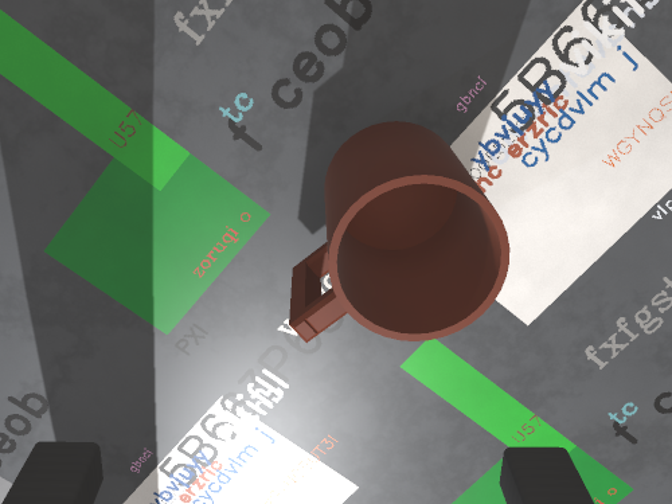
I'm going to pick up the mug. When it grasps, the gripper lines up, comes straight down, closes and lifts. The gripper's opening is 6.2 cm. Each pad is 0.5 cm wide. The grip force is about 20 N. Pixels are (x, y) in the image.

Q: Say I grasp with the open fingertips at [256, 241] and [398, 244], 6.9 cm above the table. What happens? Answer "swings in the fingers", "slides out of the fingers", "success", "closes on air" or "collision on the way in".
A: success
